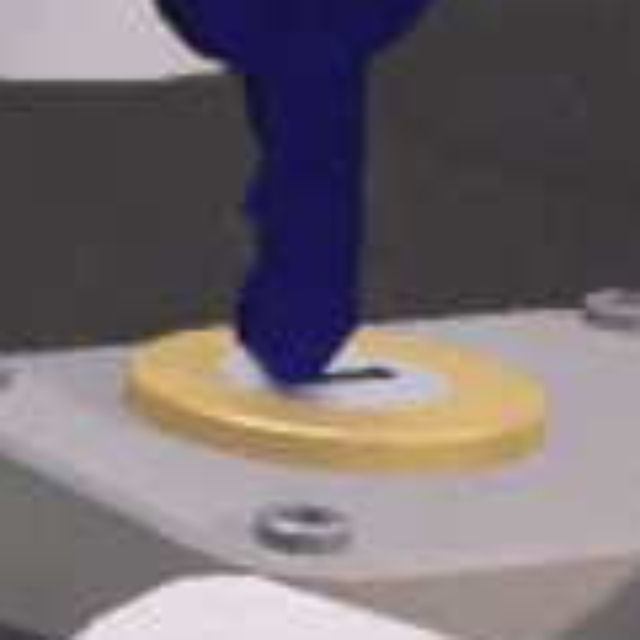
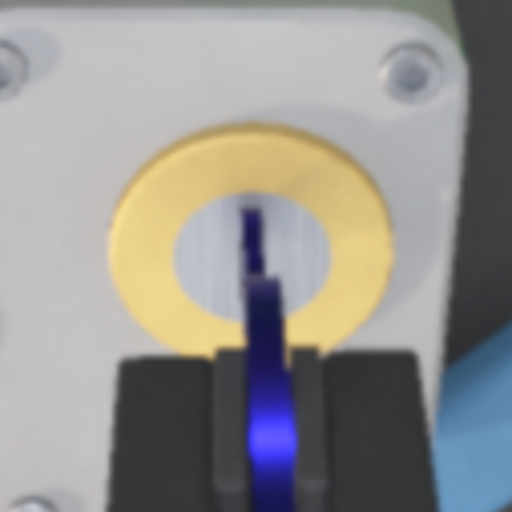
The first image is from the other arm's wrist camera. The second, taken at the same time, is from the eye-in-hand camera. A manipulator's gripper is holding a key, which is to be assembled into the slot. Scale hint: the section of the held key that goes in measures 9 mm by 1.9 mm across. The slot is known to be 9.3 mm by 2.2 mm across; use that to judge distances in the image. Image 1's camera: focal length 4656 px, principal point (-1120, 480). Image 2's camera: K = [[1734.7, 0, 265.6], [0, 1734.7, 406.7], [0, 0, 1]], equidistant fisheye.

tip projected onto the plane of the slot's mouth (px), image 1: (292, 382)
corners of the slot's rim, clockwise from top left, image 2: (240, 217), (265, 217), (263, 299), (239, 299)
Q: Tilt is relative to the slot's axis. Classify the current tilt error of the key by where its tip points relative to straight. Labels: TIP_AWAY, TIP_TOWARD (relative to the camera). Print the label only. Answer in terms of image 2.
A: TIP_AWAY
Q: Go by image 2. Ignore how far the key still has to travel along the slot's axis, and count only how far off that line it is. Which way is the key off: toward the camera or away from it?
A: Toward the camera, 3 mm.
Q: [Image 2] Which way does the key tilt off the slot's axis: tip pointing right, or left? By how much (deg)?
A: left, 1.9°
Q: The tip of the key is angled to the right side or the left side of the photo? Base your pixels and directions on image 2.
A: It is angled to the left side.
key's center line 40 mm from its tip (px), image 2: (273, 496)
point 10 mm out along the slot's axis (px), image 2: (253, 322)
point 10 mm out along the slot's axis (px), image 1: (351, 231)
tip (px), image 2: (250, 229)
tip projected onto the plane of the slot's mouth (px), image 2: (250, 228)
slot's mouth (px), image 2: (252, 259)
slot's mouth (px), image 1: (334, 377)
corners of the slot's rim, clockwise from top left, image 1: (265, 378), (383, 368), (404, 377), (285, 387)
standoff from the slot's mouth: 0 mm
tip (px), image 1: (293, 378)
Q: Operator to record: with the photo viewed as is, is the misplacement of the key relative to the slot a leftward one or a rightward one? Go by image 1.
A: Leftward
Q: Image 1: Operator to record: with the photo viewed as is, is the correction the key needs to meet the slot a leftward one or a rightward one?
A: Rightward
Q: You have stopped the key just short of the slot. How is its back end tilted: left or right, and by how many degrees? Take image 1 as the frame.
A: Left, 4.5°
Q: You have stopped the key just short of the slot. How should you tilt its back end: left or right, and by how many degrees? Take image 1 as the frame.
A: Right, 4.5°
